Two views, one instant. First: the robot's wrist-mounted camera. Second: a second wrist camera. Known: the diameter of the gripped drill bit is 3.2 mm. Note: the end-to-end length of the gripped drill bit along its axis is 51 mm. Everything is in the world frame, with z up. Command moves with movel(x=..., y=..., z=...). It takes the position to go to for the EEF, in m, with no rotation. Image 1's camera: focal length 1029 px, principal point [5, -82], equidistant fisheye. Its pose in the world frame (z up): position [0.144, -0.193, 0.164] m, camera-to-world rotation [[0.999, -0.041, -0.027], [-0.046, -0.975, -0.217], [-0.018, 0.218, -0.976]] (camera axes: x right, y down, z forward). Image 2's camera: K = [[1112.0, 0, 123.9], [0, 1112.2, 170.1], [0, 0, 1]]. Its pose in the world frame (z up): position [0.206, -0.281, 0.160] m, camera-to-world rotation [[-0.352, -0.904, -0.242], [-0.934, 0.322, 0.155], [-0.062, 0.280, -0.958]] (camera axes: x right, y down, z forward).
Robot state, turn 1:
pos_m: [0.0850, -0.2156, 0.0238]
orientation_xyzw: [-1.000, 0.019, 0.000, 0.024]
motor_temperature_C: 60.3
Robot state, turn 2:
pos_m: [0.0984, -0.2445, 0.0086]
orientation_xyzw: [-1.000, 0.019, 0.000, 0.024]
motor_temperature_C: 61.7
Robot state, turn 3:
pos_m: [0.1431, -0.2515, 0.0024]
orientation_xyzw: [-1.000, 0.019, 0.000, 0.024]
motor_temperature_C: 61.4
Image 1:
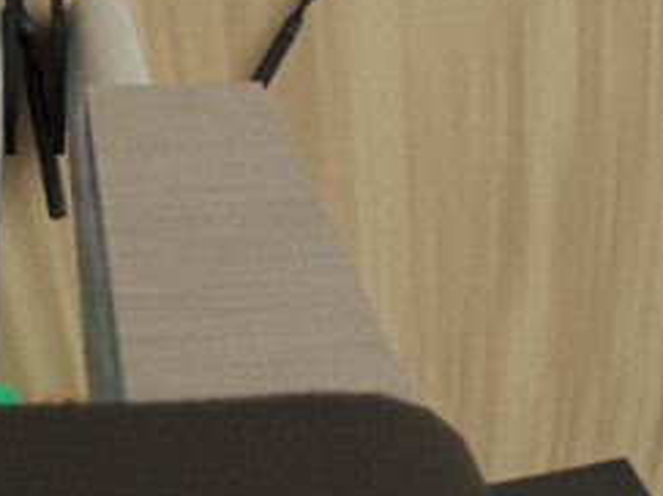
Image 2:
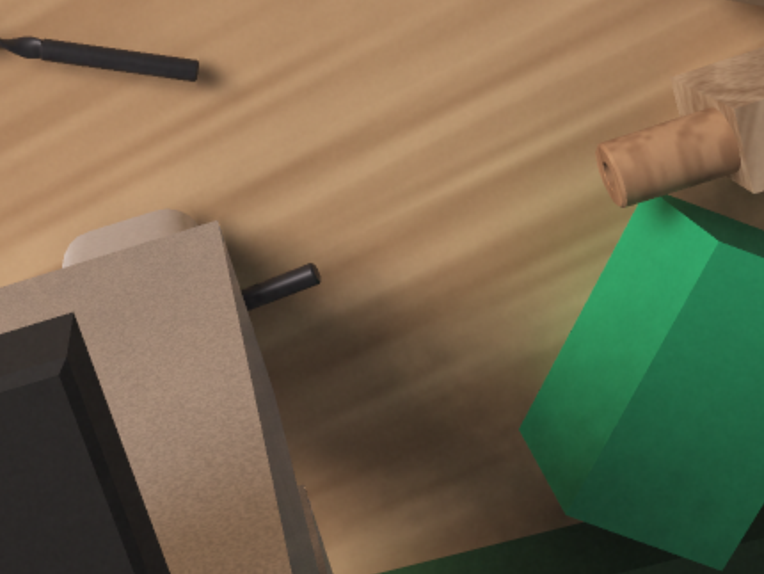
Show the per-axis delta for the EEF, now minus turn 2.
[0.0447, -0.0070, -0.0062]
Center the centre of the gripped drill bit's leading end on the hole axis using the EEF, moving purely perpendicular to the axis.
movel(x=0.1434, y=-0.2515, z=0.0020)
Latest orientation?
[-1.000, 0.019, 0.000, 0.024]
